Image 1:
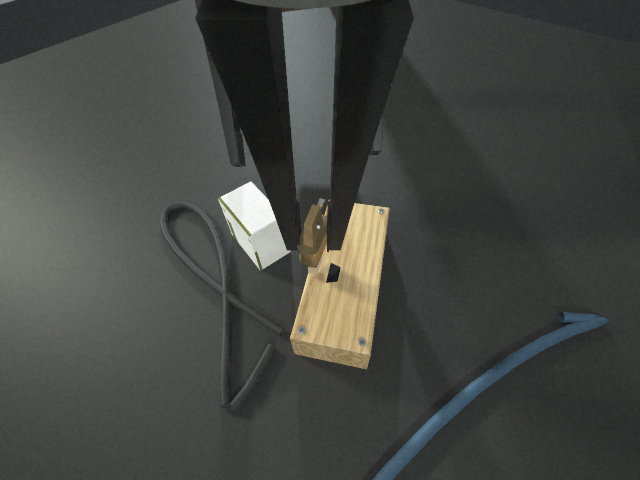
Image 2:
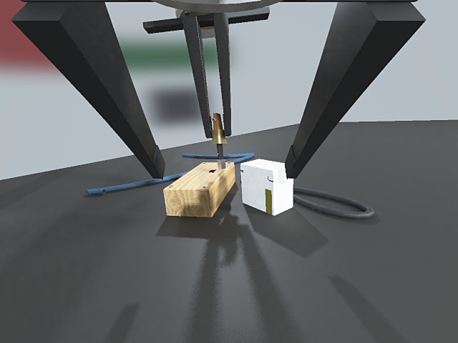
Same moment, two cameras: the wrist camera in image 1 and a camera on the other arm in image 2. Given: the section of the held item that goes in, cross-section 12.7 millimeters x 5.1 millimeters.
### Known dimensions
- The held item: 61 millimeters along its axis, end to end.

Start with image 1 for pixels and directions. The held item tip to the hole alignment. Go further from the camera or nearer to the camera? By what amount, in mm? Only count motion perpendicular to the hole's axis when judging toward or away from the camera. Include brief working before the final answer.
Image 1: tip at (315, 266), hole at (333, 273)
Image 2: tip at (221, 168), hole at (212, 171)
Let g be the gap along the axis, d the offset away from image 1's camera, and s the offset to the right in image 1
s ≈ -11.0 mm
In image 1 it looks 4.3 mm out along the axis: 0.52 g + 0.85 d + 0.04 s = 4.3
In image 2 it looks 1.5 mm out along the axis: 0.97 g - 0.25 d + 0.02 s = 1.5
Solving: g = 2.8 mm, d = 3.9 mm
So: 3.9 mm nearer
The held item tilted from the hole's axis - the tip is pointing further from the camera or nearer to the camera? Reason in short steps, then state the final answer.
Tip at (315, 266)
50 mm back along its center line: (313, 226)
If it were straight, that would be at (311, 212)
The difference has a component of 13.0 px nearer to the camera
At about 1.53 px/mm, that's 13.0 / 1.53 = 8.5 mm
Its rear end leans asin(8.5 / 50) = 10° that way, so its tip points further from the camera
So: Further
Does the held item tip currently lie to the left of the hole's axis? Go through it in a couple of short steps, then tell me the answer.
Tip at (315, 266), hole at (333, 273)
Gap along the axis ≈ 2.7 mm
Pushed straight in, it lands at (316, 268)
Its miss has a component of 17.6 px to the left
Scale that way ≈ 1.6 px/mm
Offset = 17.6 / 1.6 = 11.0 mm
So: Yes
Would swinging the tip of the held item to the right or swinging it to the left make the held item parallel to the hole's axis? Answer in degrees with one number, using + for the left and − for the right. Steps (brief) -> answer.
Tip at (315, 266)
50 mm back along its center line: (313, 226)
If it were straight, that would be at (311, 212)
The difference has a component of 1.3 px to the right
At about 2.01 px/mm, that's 1.3 / 2.01 = 0.6 mm
Its rear end leans asin(0.6 / 50) = 1° that way, so its tip points to the left
So: -1
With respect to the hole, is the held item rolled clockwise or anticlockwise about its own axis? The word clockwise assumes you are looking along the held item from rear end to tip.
Clockwise
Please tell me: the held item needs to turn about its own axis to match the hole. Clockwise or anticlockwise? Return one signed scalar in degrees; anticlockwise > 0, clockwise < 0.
7
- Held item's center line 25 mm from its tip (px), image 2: (219, 146)
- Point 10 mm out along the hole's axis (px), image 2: (211, 162)
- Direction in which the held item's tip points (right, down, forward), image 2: [0.08, 0.99, 0.09]
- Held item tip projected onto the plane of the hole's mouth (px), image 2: (222, 171)
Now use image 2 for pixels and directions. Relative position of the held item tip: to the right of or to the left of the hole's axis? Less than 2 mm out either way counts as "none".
Right
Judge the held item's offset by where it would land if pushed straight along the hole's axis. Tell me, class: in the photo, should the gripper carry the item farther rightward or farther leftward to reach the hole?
It should carry it farther leftward.
